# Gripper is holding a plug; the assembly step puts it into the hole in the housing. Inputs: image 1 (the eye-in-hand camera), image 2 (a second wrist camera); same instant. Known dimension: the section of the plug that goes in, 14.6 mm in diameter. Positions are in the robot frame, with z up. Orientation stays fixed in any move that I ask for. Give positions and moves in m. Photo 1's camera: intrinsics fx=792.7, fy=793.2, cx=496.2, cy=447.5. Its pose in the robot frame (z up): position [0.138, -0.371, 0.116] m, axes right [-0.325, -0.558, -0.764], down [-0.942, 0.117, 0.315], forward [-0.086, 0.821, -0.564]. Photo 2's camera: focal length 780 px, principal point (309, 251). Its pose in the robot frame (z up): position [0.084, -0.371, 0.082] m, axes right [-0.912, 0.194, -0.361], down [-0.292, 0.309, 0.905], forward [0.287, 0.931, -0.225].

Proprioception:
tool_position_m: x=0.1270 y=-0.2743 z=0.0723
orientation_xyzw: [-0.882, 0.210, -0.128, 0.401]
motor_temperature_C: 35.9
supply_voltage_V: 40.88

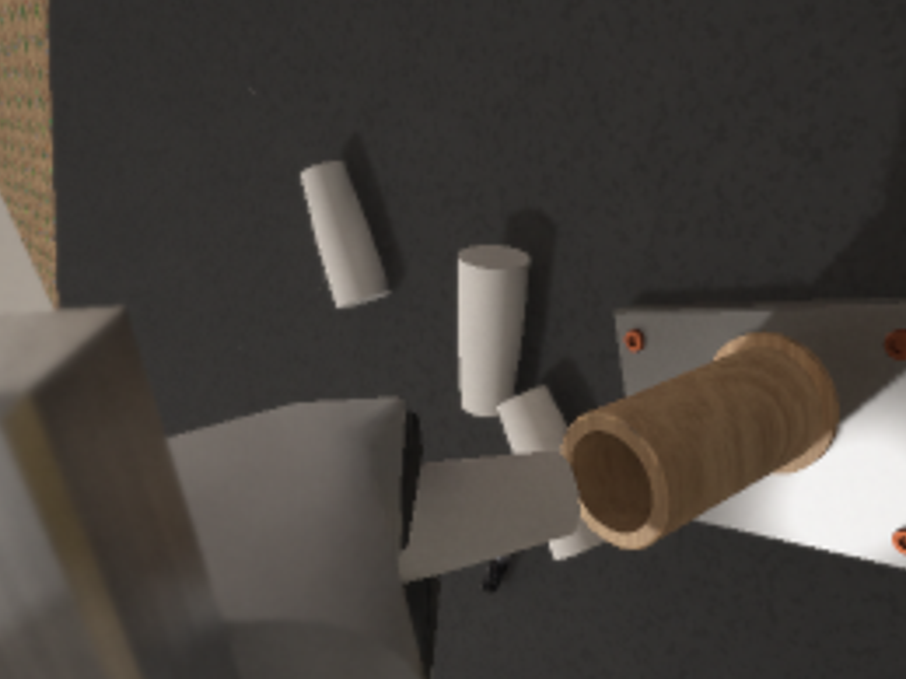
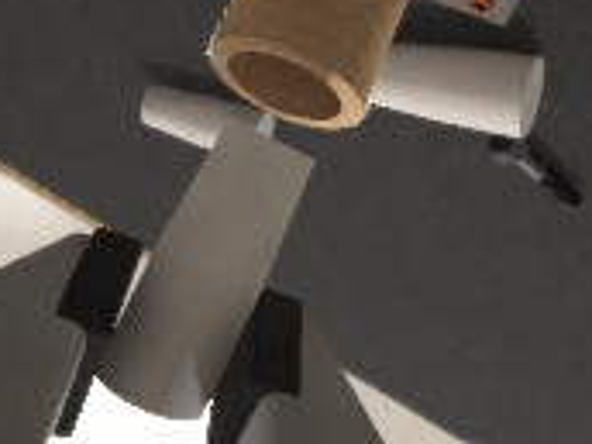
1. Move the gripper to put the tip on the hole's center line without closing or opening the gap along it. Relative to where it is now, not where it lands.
x=-0.0007 y=-0.0045 z=0.0000
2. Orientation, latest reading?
[-0.882, 0.210, -0.128, 0.401]
